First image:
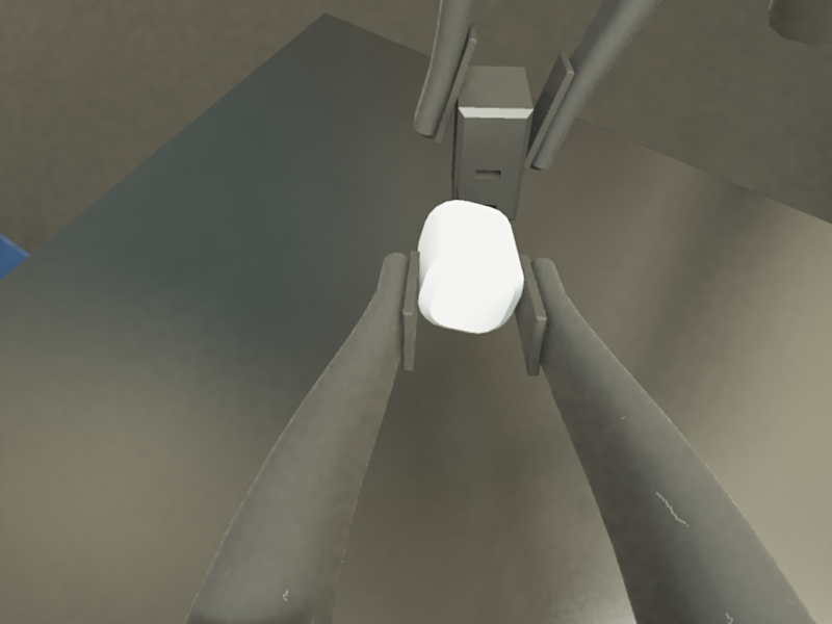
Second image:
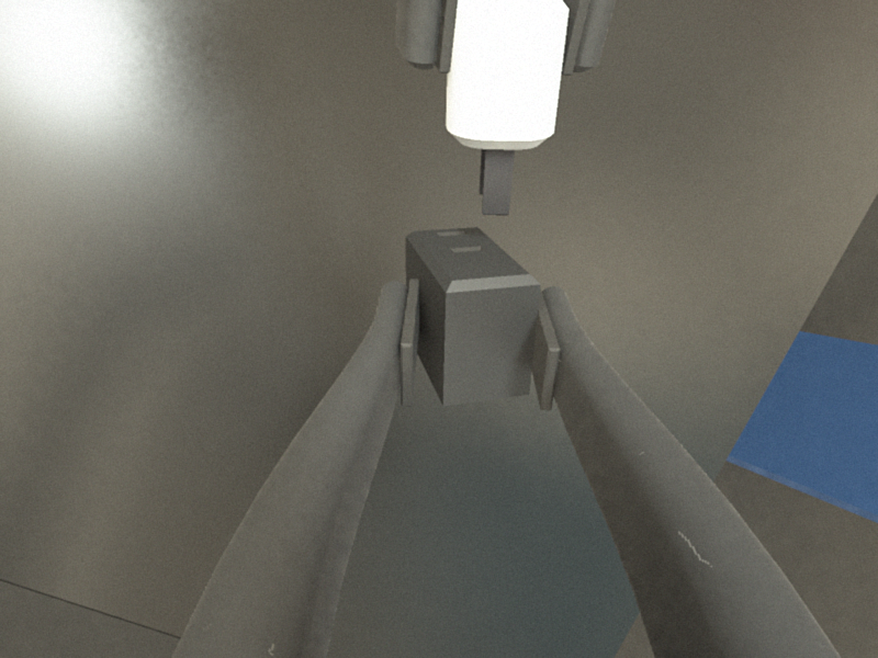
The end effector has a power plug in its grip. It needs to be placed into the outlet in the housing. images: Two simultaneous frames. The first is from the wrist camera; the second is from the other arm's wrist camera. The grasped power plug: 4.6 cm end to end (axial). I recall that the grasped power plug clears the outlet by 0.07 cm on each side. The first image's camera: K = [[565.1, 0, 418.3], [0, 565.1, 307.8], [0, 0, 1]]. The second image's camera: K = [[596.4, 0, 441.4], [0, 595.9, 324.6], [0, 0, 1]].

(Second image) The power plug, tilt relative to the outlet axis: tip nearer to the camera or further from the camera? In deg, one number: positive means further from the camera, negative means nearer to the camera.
8
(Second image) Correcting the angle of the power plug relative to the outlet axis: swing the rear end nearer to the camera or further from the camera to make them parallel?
further
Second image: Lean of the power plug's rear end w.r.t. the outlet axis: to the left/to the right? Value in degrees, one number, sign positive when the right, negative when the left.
0
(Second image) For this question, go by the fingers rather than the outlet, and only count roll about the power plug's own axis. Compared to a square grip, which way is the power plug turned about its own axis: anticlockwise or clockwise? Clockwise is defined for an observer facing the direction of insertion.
clockwise
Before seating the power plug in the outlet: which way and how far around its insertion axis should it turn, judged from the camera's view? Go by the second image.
counterclockwise 15°
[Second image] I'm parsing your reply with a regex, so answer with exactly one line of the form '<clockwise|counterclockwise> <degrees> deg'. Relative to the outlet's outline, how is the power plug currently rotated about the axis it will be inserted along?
clockwise 15 deg
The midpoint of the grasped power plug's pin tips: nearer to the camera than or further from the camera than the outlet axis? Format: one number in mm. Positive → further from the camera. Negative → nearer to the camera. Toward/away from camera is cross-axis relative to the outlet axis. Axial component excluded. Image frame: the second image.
2.8
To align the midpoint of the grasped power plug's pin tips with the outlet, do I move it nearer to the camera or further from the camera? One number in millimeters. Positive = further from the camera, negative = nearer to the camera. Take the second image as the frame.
-2.8
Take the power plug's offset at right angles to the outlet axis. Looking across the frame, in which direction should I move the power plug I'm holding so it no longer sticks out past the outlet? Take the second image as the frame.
To the left.
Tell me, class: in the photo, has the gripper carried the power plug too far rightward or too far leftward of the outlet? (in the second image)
It has carried it too far rightward.
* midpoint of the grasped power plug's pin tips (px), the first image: (459, 208)
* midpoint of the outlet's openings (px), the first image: (485, 191)
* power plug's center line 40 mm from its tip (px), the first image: (469, 286)
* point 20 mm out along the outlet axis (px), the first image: (489, 231)
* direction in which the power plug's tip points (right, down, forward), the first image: [0.00, -0.62, 0.78]
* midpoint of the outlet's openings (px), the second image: (459, 241)
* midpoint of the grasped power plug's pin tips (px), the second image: (493, 204)
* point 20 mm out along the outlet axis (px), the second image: (462, 158)
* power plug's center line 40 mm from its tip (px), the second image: (506, 21)
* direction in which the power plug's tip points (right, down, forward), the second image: [-0.02, 0.83, 0.56]
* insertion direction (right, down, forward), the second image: [-0.02, 0.90, 0.44]
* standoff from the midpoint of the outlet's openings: 8.9 mm
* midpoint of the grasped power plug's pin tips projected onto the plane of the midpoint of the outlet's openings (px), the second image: (491, 238)
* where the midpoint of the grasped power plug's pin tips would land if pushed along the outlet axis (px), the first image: (459, 191)
